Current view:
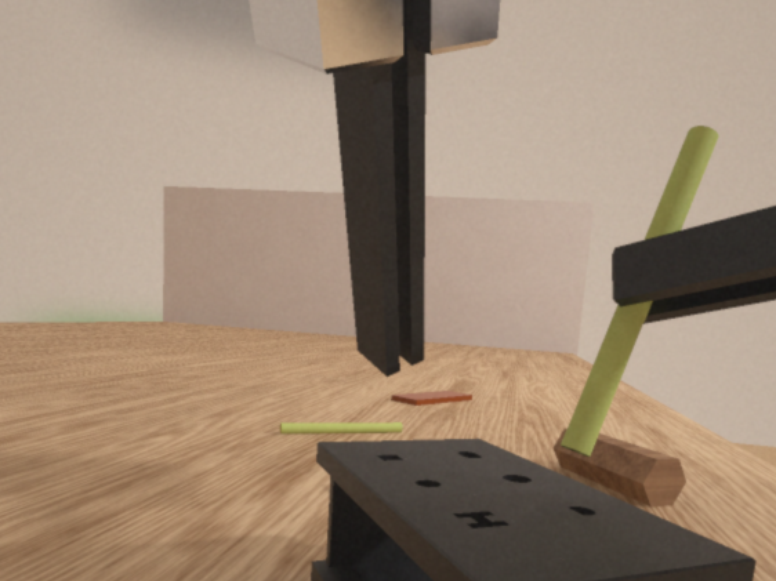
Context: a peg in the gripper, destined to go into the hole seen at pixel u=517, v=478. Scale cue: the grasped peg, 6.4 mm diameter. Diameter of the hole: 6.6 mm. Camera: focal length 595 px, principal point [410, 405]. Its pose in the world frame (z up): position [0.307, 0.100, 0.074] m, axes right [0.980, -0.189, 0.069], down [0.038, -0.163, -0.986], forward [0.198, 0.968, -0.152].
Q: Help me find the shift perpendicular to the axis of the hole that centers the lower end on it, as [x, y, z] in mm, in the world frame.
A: [-8.8, 8.7, 0.0]

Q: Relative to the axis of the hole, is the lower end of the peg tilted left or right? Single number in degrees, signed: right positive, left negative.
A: -16

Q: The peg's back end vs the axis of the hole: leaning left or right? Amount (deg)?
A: right, 16 degrees

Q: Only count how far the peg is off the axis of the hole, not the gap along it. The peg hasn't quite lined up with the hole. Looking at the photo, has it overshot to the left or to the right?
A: It has overshot to the right.

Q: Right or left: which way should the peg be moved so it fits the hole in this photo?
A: left

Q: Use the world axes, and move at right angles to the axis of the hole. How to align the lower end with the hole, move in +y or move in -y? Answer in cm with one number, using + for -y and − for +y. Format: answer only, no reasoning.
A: -0.9

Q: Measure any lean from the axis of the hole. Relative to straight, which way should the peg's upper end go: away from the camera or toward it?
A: Its upper end should go toward the camera.

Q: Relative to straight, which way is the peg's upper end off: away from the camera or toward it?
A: Its upper end is off away from the camera.

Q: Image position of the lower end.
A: [574, 450]

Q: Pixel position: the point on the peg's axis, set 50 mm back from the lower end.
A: [661, 237]

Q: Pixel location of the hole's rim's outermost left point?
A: [502, 476]

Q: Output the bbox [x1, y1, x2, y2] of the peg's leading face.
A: [560, 445, 589, 456]

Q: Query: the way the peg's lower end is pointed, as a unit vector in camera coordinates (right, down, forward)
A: [-0.39, 0.92, -0.05]

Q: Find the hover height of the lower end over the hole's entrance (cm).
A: 0.9 cm

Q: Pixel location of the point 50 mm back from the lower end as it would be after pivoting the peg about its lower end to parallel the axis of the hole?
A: [602, 207]
